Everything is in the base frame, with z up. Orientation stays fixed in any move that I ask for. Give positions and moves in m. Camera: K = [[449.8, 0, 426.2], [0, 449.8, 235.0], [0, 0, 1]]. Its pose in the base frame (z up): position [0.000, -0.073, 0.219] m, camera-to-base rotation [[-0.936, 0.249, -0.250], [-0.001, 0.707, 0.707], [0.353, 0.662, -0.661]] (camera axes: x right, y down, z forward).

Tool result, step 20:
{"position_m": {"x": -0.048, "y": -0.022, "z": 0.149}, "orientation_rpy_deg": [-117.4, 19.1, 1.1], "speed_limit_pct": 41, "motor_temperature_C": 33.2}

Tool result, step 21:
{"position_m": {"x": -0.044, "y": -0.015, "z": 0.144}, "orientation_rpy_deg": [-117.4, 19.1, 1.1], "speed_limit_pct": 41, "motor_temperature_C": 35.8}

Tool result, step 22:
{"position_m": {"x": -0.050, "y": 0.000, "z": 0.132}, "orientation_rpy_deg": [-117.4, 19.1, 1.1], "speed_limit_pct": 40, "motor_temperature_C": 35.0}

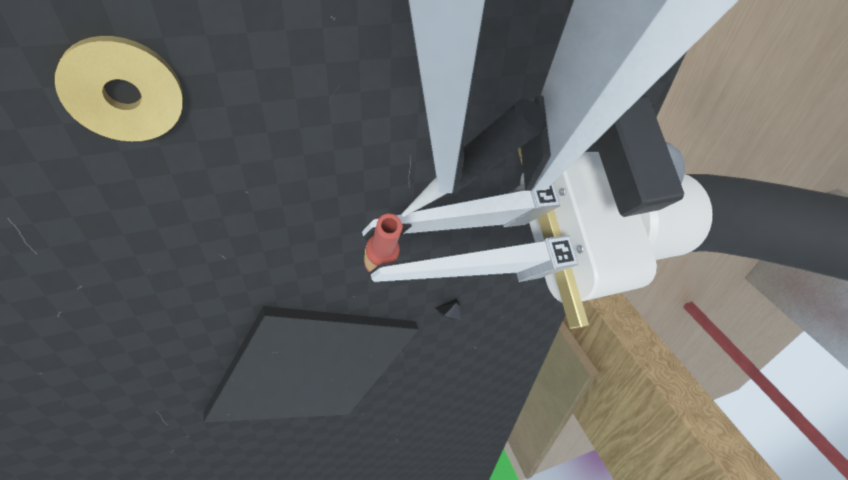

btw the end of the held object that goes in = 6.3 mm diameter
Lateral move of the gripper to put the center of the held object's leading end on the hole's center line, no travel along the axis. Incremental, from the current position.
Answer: {"x": 0.002, "y": -0.002, "z": -0.004}

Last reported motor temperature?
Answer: 35.0 C
